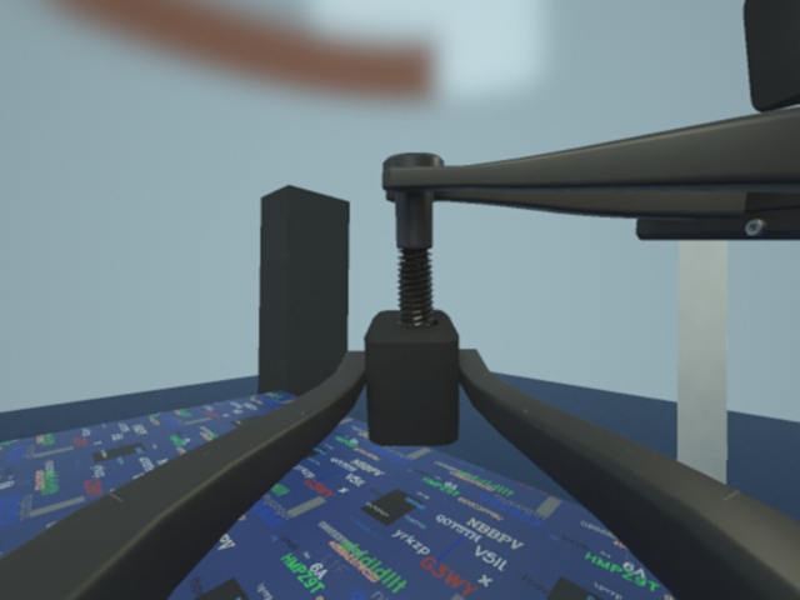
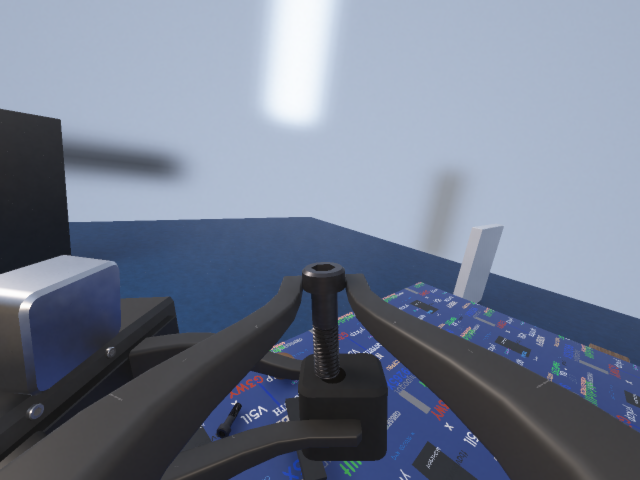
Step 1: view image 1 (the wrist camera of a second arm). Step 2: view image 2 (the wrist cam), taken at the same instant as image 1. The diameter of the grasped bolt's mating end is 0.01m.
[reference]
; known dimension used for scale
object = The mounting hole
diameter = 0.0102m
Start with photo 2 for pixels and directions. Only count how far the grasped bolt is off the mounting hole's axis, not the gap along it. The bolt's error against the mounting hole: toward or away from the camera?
Away
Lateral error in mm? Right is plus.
-2.1 mm
